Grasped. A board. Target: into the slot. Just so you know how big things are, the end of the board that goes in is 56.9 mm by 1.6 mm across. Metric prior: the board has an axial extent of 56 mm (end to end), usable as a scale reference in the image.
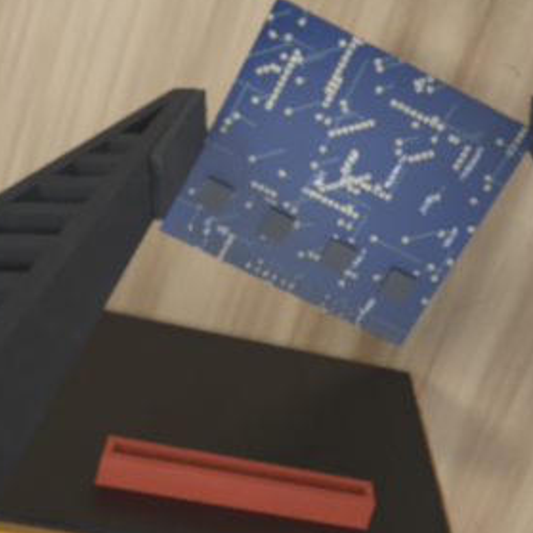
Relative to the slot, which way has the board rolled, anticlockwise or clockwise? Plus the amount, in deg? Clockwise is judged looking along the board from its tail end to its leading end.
6 degrees clockwise
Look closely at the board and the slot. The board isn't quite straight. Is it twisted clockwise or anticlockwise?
clockwise
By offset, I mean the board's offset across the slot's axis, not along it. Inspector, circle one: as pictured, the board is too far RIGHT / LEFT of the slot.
Left
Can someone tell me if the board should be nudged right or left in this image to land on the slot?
It should be nudged right.
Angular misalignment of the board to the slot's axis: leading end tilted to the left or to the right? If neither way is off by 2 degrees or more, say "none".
Left
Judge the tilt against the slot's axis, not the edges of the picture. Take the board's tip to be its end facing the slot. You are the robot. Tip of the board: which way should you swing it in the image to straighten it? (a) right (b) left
a
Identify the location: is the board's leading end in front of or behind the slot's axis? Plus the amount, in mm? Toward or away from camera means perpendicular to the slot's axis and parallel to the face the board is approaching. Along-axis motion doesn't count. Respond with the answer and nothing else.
2.7 mm in front
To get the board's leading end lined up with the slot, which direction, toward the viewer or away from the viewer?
Away
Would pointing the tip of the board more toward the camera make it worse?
No
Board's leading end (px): (281, 287)
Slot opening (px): (243, 470)
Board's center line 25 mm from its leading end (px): (336, 193)
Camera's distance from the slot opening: 19.4 cm
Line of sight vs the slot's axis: 50 degrees
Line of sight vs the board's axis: 58 degrees
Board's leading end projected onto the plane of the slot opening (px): (226, 474)
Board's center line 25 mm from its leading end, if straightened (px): (313, 179)
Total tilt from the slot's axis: 13 degrees
